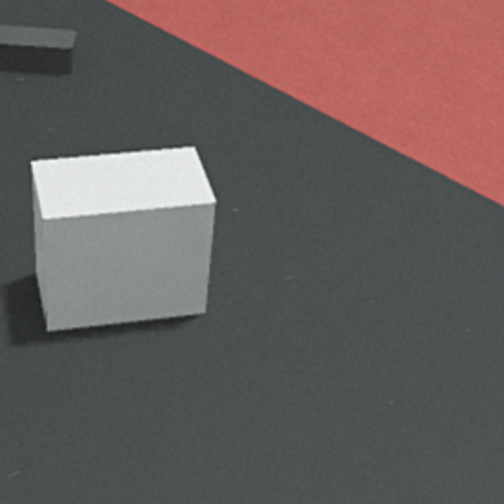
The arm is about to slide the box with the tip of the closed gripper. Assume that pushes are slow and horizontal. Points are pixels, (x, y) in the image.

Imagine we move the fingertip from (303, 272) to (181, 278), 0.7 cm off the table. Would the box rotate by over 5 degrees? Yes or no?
No
